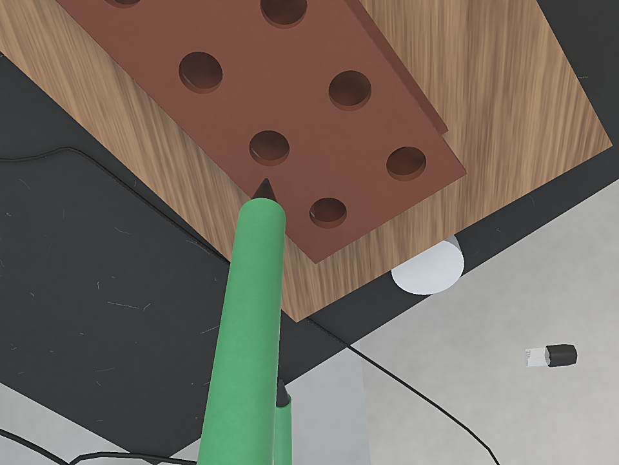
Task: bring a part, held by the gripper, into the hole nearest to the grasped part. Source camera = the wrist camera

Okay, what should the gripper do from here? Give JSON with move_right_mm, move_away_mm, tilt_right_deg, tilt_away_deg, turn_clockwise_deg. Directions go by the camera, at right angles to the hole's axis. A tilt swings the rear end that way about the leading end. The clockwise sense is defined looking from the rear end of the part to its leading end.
{"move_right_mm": -0.2, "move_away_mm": 0.0, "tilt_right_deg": 0, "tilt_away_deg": 0, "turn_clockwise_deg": 0}
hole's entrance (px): [269, 148]
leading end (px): [266, 179]
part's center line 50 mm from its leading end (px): [256, 268]
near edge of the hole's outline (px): [271, 130]
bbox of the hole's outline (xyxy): [249, 130, 289, 166]
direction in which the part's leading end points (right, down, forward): [0.00, -0.59, 0.81]
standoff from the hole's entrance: 24 mm
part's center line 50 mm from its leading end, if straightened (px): [256, 268]
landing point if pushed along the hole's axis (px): [269, 148]
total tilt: 0°
